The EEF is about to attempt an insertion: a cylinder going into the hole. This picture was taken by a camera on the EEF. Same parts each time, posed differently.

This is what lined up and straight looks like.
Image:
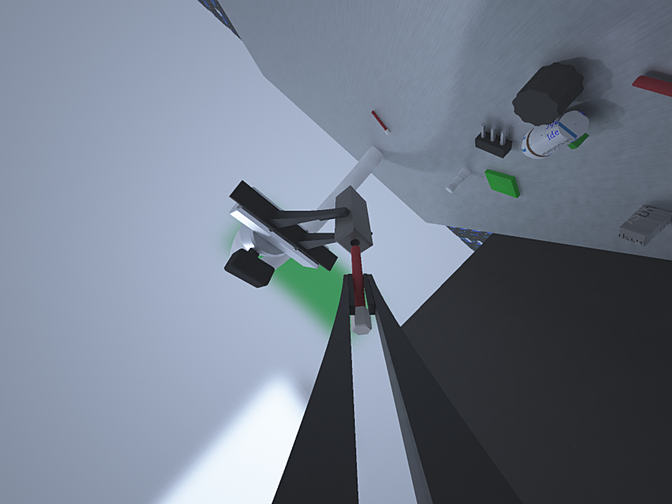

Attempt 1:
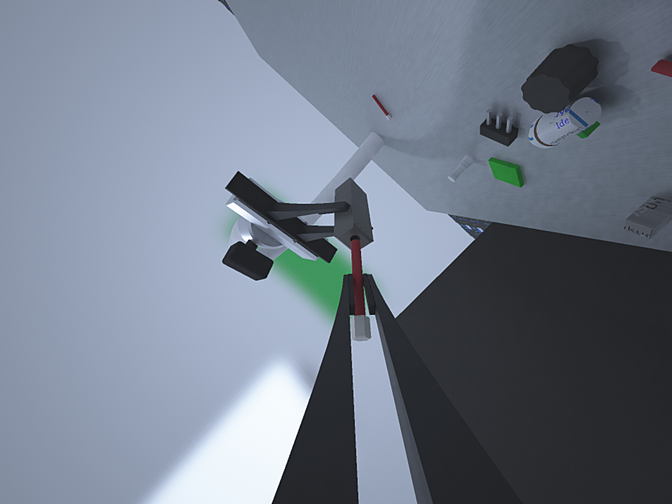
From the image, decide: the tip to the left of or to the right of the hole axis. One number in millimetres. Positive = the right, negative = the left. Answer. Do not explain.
+0.1
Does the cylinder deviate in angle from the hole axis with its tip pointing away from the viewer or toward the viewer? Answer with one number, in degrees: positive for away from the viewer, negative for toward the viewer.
-13
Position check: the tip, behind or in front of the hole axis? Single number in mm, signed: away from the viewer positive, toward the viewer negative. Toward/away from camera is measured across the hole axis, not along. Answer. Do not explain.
-1.8
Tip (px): (355, 241)
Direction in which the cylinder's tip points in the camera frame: [-0.01, -0.83, 0.55]

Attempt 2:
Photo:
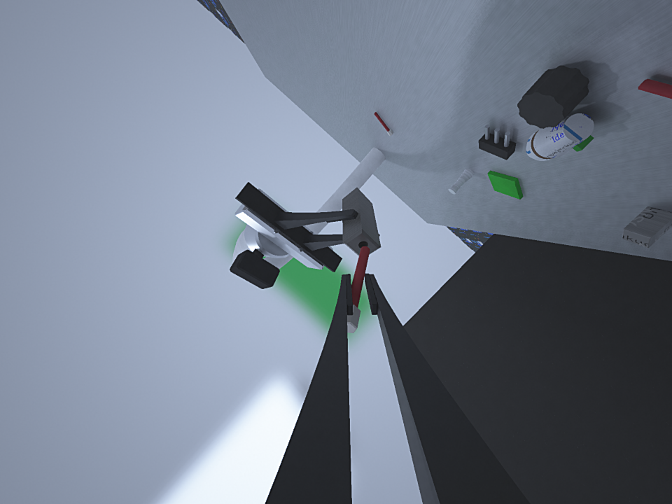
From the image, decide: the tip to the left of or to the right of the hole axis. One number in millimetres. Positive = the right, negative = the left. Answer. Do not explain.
+1.1
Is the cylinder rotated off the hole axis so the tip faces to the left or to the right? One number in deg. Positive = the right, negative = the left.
+13
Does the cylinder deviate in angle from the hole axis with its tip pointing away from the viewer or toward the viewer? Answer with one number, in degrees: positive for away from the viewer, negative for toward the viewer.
+3
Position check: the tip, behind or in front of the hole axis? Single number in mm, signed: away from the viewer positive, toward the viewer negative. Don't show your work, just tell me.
-1.3
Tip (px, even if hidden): (365, 249)
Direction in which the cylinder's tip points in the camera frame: [0.23, -0.63, 0.74]

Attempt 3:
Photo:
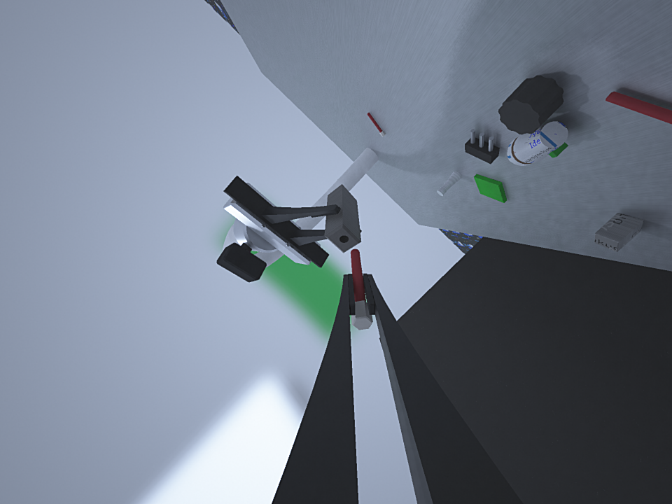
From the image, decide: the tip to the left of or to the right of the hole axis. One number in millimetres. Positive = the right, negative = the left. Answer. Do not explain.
+6.6
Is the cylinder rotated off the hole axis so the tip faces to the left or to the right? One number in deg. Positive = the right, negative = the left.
-1
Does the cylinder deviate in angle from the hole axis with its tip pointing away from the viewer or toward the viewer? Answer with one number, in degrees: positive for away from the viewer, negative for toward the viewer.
+8
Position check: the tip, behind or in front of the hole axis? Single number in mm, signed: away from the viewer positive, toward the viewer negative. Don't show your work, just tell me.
+1.0
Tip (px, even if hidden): (355, 251)
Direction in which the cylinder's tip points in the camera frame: [0.00, -0.55, 0.84]

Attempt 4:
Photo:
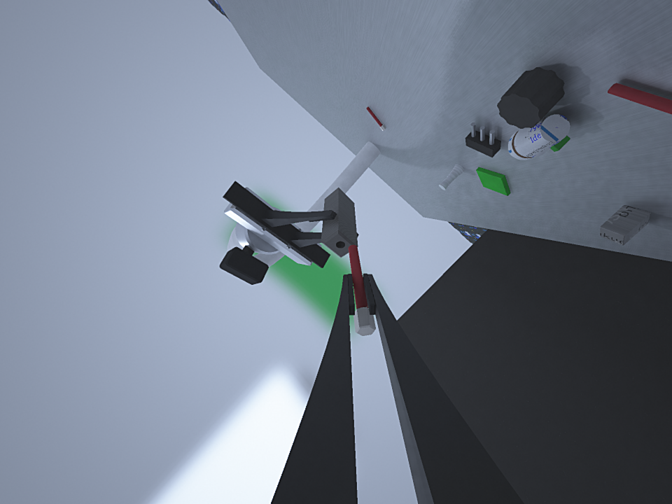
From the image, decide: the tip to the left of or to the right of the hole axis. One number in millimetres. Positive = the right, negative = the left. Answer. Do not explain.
+7.7
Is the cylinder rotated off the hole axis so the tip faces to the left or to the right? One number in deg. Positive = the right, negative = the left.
-4
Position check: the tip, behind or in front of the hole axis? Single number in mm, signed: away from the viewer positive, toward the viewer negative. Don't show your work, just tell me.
-6.6
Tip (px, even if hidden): (352, 247)
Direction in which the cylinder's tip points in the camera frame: [-0.06, -0.67, 0.74]

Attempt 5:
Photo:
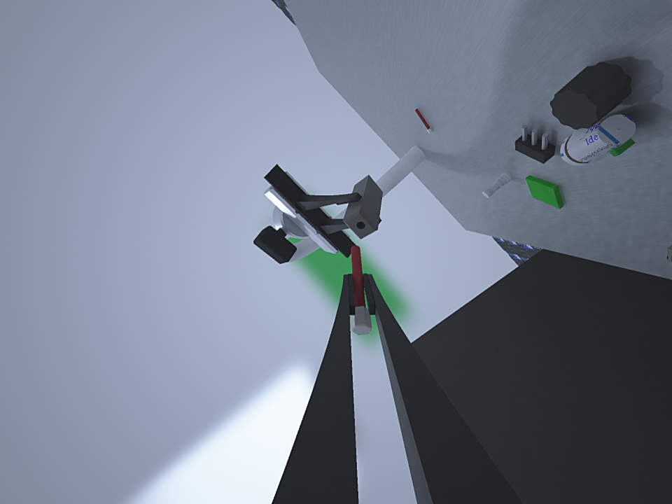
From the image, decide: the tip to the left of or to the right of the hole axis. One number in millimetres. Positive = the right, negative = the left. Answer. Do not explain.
-0.1
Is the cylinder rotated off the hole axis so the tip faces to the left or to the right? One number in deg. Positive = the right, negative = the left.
-11
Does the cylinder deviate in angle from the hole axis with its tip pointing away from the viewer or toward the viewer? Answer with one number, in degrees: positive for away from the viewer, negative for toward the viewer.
+2
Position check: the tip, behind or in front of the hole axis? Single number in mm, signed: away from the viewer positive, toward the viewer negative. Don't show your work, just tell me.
0.0
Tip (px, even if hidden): (355, 248)
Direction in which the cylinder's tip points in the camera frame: [0.01, -0.65, 0.76]

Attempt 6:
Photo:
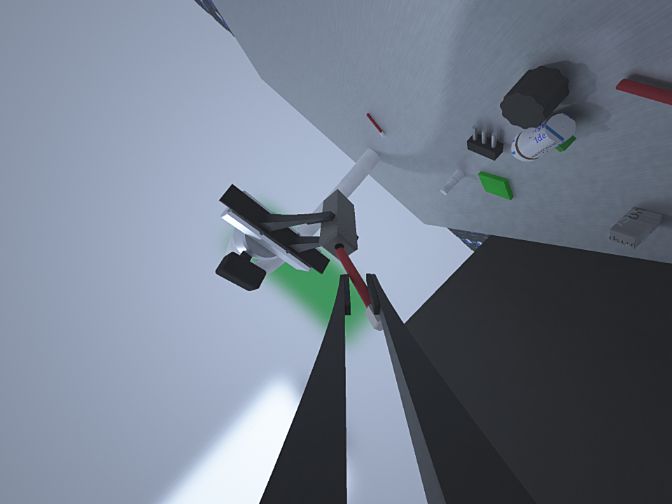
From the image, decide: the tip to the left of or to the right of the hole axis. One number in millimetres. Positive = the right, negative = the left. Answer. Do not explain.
+0.1
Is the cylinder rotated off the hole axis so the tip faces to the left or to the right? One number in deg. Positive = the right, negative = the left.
-20
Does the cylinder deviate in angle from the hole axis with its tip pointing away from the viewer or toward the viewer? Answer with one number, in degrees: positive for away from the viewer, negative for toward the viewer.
+1
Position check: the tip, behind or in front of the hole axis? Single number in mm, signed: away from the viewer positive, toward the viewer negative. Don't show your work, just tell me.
-1.3
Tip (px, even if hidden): (339, 250)
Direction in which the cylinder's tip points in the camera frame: [-0.34, -0.59, 0.73]

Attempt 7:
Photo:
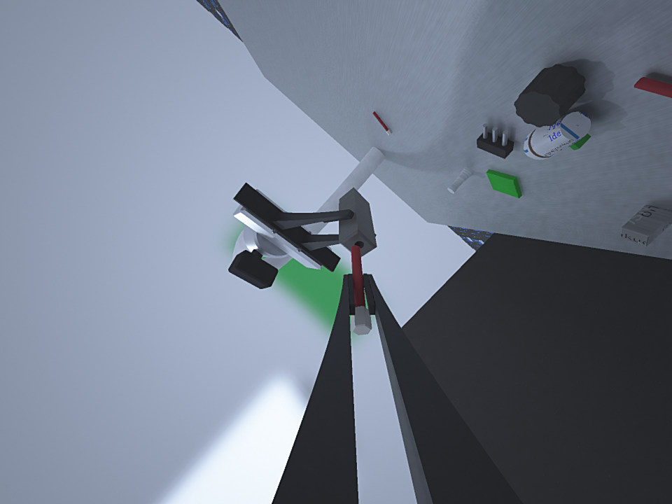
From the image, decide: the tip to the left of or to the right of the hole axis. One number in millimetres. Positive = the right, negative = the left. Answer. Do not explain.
-2.5
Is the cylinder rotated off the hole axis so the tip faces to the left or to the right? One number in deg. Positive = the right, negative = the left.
0
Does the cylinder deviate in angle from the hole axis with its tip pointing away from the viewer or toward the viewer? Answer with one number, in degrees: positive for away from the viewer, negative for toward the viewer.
0
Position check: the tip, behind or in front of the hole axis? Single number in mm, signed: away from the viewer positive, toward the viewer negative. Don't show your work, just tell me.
-2.3
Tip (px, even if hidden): (355, 248)
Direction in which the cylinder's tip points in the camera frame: [0.01, -0.65, 0.76]
